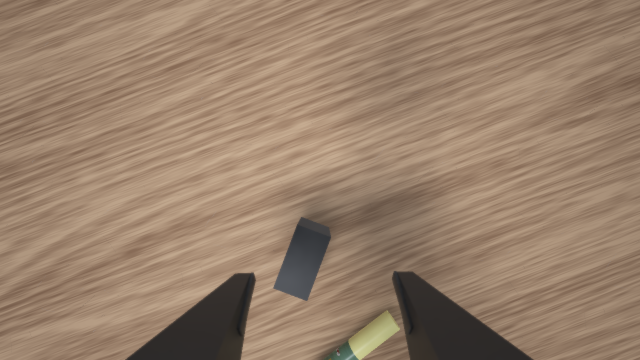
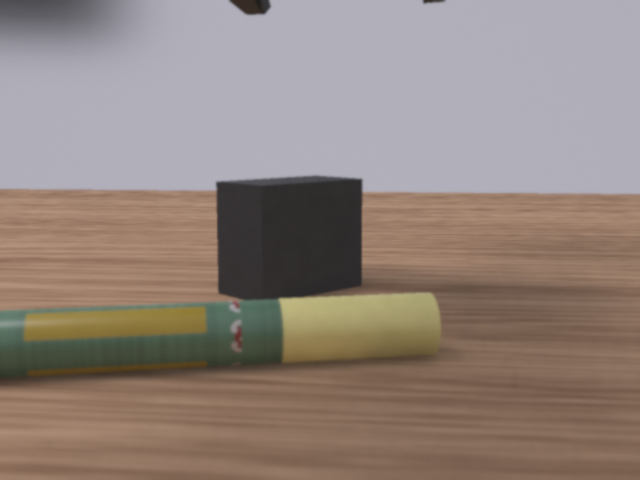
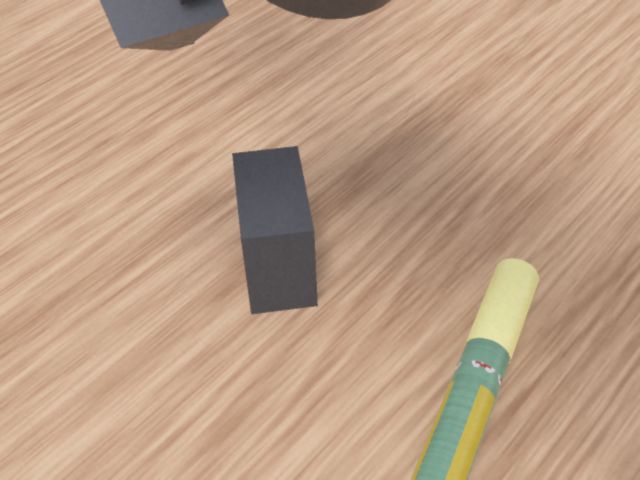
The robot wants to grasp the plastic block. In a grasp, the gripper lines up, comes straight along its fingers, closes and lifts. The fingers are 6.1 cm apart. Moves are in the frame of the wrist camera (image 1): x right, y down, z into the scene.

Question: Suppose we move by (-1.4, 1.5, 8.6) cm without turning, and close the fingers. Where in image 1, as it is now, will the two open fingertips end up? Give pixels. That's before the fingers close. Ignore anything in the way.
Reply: (266, 252) and (343, 251)

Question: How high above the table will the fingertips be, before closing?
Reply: 1.5 cm

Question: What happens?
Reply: It's held firmly, and lifts cleanly.
